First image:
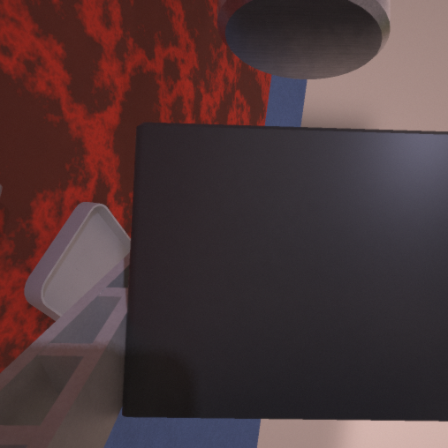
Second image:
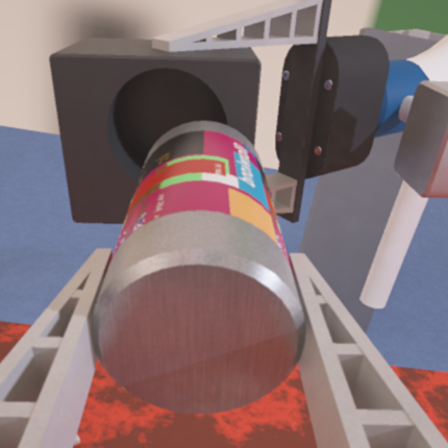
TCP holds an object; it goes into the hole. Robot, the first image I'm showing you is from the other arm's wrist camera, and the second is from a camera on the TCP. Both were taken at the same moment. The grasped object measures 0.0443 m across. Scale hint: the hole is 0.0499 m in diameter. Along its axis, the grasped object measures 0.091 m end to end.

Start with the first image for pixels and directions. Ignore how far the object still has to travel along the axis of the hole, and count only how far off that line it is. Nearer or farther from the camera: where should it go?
farther
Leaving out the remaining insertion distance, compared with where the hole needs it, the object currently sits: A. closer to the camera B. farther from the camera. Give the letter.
A
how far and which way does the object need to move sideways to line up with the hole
8 mm right
